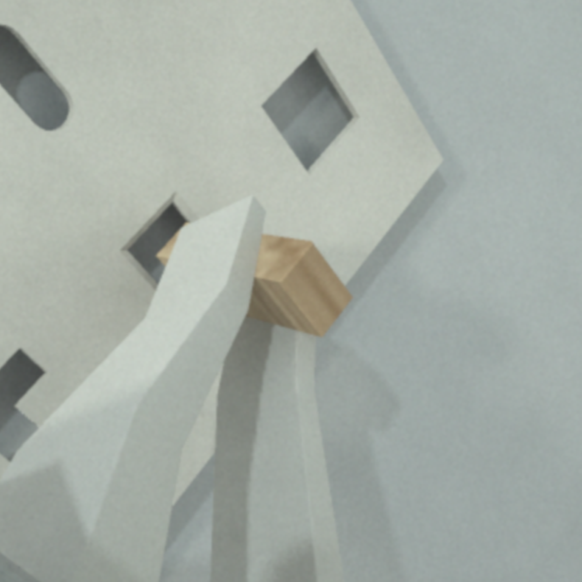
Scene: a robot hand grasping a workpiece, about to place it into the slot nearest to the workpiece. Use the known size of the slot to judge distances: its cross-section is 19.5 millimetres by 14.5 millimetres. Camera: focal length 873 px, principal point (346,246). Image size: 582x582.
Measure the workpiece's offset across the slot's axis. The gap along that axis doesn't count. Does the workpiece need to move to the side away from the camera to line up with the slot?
No
